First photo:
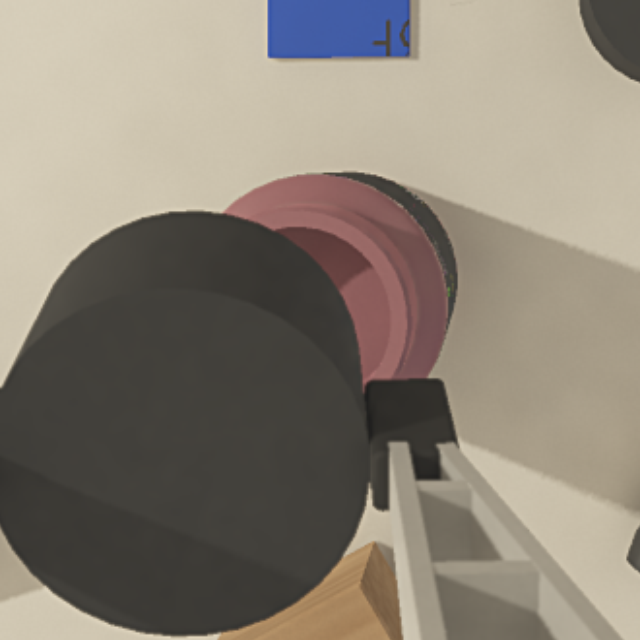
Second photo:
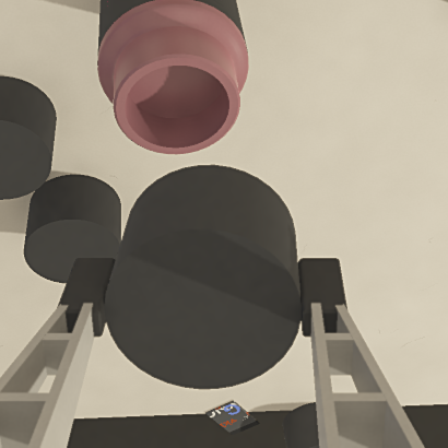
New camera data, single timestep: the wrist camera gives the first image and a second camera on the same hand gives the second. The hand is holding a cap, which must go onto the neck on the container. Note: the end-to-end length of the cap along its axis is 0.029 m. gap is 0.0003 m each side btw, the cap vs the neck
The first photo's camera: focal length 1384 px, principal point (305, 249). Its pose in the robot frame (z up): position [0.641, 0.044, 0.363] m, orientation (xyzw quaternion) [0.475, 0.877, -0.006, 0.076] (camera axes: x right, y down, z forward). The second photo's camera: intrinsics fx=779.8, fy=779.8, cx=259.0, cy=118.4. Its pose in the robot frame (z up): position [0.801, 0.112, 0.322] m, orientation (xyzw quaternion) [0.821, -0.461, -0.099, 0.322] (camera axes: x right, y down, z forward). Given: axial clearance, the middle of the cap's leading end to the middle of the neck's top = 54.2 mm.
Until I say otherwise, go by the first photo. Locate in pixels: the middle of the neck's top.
(297, 320)

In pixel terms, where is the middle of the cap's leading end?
(196, 366)

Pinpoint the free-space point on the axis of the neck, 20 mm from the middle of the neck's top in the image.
(278, 335)

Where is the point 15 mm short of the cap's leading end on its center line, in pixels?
(187, 416)

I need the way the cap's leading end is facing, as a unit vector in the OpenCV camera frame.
[0.00, -0.31, 0.95]

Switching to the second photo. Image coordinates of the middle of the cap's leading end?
(210, 239)

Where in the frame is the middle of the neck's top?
(177, 108)

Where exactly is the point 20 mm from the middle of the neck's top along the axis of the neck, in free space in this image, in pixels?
(181, 151)

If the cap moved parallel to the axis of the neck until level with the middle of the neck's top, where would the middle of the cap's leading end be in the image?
(195, 107)

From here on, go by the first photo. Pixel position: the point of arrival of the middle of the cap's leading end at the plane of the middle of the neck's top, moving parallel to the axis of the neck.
(266, 319)

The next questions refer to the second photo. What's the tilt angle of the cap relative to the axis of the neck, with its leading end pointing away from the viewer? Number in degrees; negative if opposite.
15

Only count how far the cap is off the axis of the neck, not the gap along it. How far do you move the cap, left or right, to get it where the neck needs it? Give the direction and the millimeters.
5.3 mm left

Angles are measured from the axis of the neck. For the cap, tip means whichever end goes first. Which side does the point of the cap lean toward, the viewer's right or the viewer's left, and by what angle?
The viewer's right, 7°

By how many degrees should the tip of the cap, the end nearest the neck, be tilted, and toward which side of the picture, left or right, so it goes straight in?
7° to the left

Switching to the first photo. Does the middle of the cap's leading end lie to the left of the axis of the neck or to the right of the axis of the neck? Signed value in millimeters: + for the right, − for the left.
-5.3

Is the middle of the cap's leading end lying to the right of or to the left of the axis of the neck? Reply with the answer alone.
Left
